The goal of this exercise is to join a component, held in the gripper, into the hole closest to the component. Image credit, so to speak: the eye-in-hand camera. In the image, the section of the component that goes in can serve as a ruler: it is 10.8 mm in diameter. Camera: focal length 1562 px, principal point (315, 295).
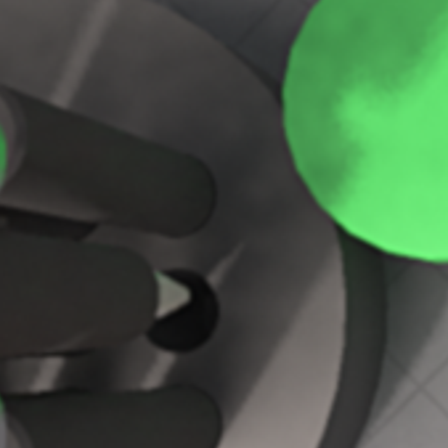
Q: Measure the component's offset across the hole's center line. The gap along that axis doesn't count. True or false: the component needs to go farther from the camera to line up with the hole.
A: True
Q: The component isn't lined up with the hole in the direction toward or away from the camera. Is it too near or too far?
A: Too near
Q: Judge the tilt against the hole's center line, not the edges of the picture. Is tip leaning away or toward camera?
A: away
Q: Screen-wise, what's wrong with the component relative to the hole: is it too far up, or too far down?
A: It's too far up on the screen.
